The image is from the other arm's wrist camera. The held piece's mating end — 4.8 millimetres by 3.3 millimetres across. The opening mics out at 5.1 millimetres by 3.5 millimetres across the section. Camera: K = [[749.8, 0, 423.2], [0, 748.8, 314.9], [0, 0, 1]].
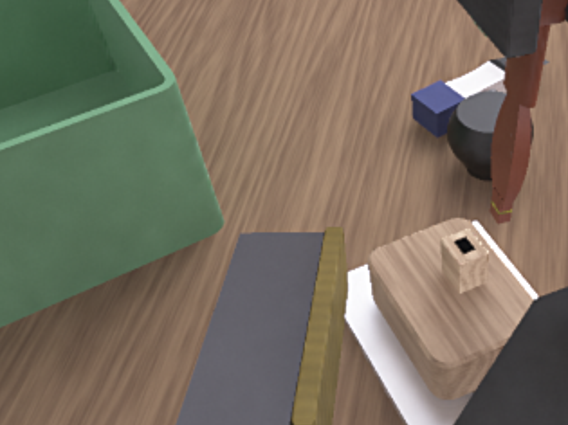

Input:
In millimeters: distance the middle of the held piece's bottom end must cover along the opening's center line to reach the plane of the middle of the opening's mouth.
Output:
2.3 mm
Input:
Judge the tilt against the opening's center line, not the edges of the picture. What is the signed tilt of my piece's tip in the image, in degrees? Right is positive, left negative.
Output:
-5°
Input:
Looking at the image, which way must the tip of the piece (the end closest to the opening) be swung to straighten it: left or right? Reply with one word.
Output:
right
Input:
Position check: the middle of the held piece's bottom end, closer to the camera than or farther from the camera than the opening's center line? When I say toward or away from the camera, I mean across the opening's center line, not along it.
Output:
farther
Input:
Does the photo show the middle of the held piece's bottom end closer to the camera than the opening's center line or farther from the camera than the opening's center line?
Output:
farther
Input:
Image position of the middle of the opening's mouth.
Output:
(464, 245)
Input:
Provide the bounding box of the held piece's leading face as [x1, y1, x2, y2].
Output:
[489, 209, 510, 224]
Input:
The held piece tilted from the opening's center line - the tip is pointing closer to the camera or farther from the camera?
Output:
closer
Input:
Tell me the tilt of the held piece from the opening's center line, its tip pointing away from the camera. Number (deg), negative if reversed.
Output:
-3
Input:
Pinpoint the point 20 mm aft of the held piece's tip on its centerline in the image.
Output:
(510, 149)
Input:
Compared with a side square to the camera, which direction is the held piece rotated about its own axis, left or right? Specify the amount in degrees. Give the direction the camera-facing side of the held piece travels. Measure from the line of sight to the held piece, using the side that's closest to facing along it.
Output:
Hard to tell from this view: probably between 16° right and 45° right. I'd look again from closer, or from another side.
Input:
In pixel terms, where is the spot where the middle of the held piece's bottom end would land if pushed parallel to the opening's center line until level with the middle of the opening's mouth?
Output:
(499, 223)
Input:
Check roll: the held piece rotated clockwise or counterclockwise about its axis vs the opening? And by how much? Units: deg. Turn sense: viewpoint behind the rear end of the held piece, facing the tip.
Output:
Hard to tell from this view: probably between 13° clockwise and 16° counterclockwise. A closer look or another angle would help.
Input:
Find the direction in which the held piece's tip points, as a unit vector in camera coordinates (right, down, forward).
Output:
[-0.04, 0.65, 0.76]
